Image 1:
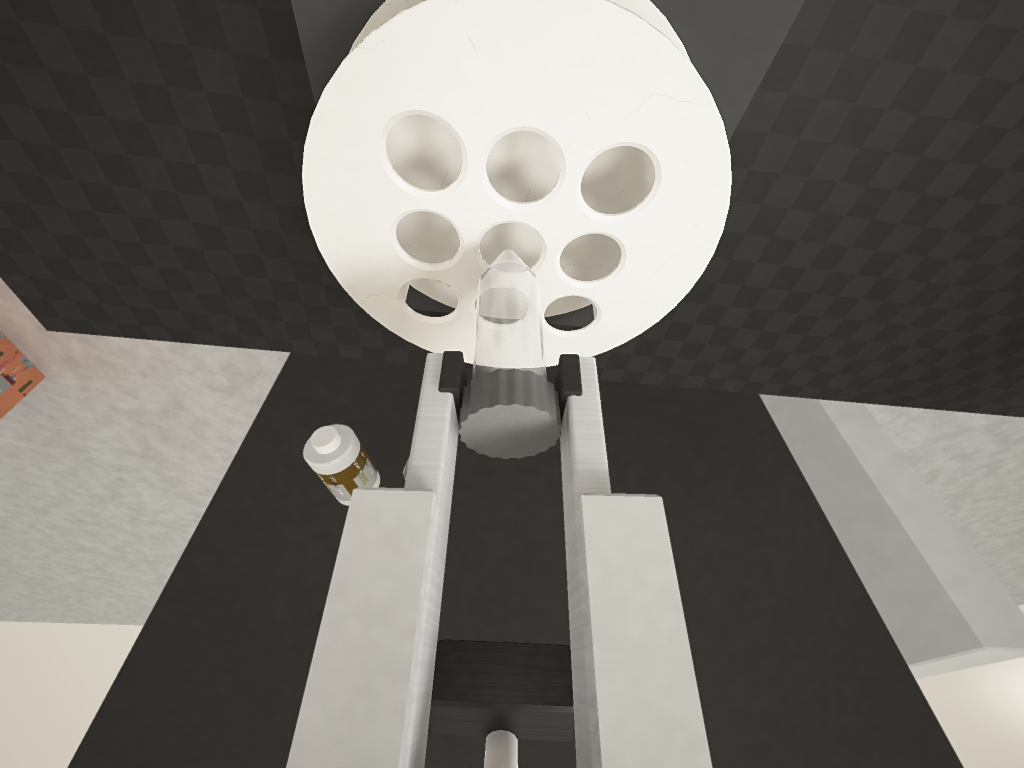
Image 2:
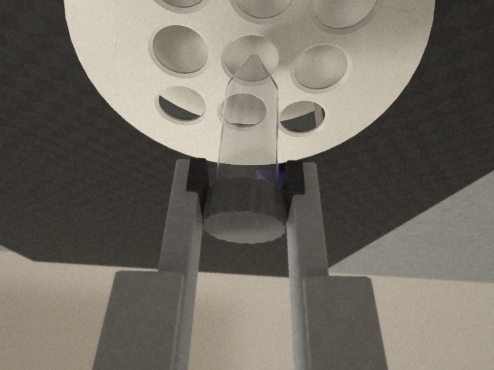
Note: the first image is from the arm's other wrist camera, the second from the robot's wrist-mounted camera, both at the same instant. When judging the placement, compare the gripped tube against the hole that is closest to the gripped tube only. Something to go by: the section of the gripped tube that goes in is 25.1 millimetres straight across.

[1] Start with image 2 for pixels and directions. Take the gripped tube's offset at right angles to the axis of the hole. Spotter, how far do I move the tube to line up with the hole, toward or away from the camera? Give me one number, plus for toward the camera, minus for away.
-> -1.6 mm
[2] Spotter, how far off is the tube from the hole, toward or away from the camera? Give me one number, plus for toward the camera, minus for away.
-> +1.6 mm
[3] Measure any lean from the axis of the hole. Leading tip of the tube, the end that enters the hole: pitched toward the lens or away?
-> Toward the lens
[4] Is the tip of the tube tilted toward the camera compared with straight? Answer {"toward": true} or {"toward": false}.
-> {"toward": true}
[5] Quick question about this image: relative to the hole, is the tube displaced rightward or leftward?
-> It's displaced rightward.
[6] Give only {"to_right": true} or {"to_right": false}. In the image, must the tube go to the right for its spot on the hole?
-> {"to_right": false}
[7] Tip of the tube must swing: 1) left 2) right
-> 1
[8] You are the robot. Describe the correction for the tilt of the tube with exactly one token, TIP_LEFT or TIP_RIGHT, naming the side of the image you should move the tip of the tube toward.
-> TIP_LEFT
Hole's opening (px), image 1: [510, 252]
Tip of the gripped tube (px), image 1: [508, 255]
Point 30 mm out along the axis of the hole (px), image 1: [509, 300]
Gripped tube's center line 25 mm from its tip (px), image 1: [508, 292]
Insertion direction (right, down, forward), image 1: [0.02, -0.83, 0.56]
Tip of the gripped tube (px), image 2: [254, 59]
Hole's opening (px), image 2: [251, 61]
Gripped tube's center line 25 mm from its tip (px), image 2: [251, 95]
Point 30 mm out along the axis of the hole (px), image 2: [251, 102]
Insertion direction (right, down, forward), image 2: [0.02, -0.83, 0.56]
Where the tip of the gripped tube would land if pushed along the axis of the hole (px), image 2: [254, 58]
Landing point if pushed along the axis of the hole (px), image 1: [508, 255]
